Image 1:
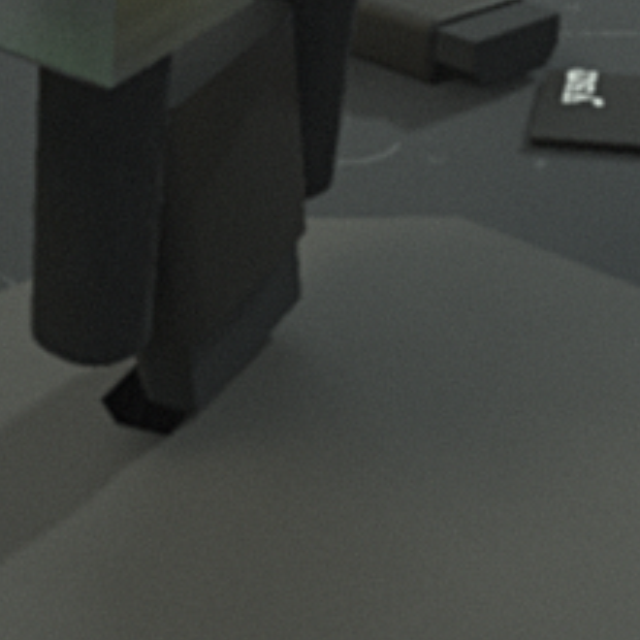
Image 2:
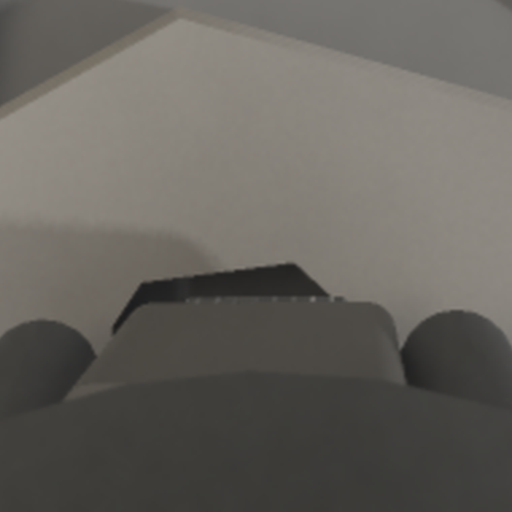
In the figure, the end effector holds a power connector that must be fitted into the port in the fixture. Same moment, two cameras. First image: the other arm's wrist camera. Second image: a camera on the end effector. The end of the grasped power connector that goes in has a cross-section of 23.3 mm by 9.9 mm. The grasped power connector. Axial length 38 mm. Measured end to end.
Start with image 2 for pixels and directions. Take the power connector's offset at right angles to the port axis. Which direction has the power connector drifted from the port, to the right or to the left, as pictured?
It has drifted to the right.
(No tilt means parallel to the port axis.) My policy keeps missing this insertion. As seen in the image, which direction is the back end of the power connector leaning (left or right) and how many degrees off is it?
Left, 7 degrees
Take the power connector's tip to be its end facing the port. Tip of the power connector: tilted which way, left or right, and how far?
7° to the right
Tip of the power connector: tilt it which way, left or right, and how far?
7° to the left
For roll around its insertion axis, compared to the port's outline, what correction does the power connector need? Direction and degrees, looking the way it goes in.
Counterclockwise 5°
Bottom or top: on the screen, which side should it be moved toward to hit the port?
top
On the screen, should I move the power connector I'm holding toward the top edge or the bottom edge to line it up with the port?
top
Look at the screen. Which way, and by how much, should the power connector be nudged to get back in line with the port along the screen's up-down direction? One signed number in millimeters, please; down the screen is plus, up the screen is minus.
-2.0 mm
